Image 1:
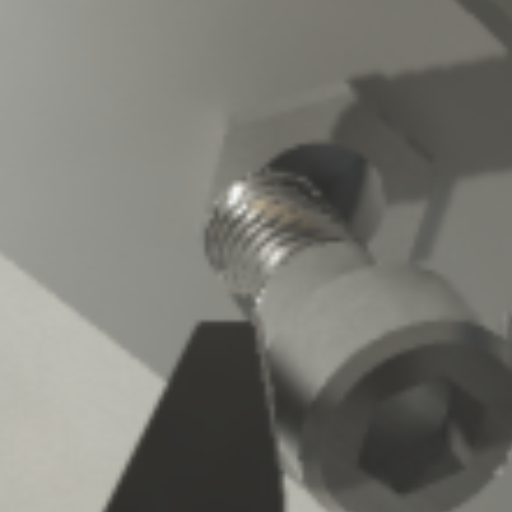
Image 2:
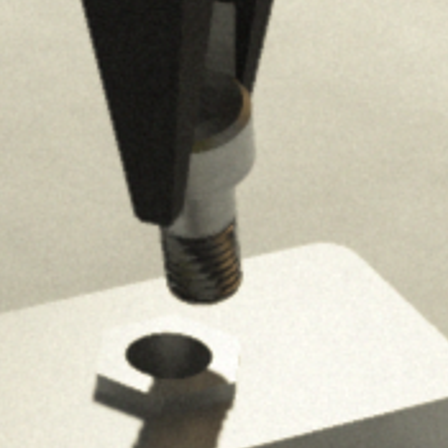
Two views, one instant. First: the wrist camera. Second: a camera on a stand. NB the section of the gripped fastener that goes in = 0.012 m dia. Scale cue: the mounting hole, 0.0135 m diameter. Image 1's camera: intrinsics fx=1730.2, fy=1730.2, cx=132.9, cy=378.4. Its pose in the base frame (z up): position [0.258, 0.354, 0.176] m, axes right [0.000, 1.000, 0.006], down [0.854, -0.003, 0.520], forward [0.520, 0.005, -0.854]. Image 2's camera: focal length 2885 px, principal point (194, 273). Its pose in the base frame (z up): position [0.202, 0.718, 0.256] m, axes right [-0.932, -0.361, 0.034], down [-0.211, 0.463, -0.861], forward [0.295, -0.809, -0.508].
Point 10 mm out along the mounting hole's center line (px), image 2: (171, 298)
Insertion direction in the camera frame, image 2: [-0.03, 0.86, 0.51]
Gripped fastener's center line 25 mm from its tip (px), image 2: (192, 158)
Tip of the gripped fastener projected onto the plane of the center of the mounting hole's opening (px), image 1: (255, 178)
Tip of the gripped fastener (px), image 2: (204, 280)
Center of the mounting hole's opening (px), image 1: (316, 206)

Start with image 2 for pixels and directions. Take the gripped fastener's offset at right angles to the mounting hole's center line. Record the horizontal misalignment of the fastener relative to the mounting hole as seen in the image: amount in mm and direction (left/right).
4.9 mm right

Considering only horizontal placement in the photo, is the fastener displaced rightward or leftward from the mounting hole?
It's displaced rightward.
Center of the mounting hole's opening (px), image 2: (169, 355)
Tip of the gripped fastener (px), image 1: (262, 227)
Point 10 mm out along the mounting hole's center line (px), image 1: (326, 253)

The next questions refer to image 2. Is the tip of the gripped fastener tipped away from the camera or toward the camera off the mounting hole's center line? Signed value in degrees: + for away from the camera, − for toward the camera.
14
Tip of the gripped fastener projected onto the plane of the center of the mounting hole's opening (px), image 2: (202, 340)

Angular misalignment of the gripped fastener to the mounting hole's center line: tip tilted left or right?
Right

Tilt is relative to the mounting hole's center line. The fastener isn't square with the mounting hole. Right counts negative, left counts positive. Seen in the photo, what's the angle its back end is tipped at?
6°

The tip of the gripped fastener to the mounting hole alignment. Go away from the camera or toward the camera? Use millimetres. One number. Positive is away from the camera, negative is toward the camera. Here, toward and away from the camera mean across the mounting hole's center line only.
-4.6
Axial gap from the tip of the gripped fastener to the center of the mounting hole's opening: 10.6 mm
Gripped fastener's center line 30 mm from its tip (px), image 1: (392, 398)

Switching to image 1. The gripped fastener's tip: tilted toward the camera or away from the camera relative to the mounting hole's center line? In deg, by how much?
Toward, 4°

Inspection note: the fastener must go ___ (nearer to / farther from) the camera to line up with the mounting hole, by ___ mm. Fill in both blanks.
Farther from, 4.2 mm
